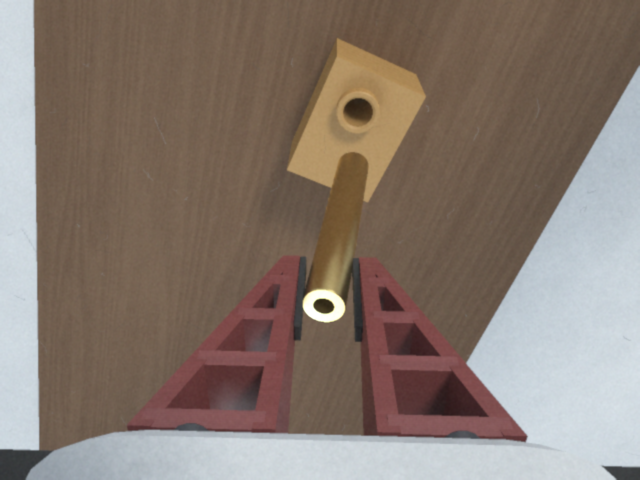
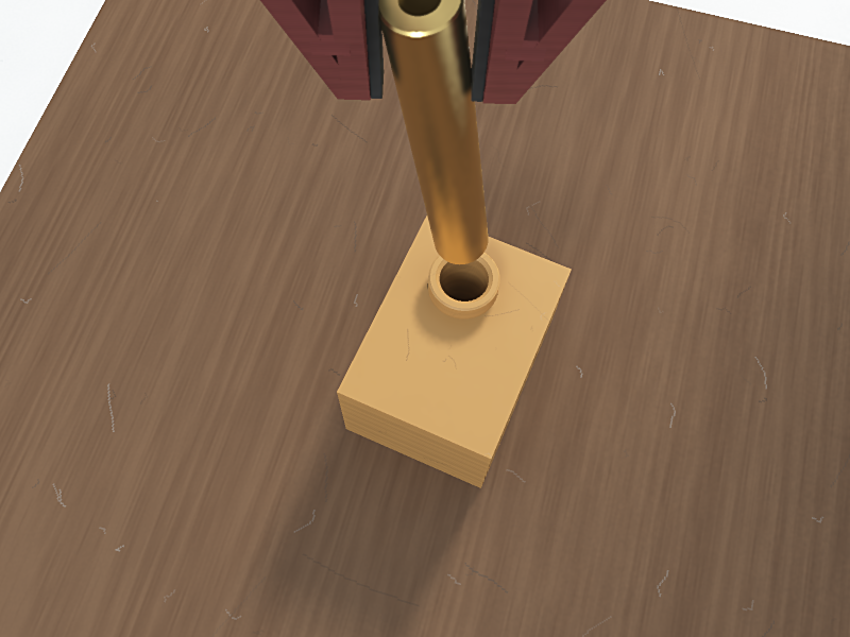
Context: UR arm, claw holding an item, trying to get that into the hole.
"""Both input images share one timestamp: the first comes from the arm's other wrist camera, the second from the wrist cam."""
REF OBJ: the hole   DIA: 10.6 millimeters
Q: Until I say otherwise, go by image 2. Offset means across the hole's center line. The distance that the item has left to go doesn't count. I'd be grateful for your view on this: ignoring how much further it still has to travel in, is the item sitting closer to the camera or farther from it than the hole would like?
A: closer
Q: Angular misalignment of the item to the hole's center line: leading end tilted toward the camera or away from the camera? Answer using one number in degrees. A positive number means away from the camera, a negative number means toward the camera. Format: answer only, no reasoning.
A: 4
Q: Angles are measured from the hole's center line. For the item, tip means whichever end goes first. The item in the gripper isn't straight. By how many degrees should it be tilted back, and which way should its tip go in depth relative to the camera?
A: 4°, tip toward the camera
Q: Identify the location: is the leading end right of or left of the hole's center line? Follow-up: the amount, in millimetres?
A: left, 2 mm
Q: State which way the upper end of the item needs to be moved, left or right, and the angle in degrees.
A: Right, 7 degrees
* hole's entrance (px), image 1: (358, 113)
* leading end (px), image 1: (353, 166)
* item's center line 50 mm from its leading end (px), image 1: (332, 265)
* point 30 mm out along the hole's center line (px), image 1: (361, 147)
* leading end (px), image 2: (461, 239)
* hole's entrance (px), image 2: (464, 277)
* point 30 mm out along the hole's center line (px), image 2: (473, 205)
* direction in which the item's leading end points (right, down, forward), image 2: [0.11, 0.32, 0.94]
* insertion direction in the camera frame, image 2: [-0.02, 0.38, 0.92]
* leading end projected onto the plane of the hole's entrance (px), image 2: (453, 305)
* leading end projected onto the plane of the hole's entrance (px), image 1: (351, 131)
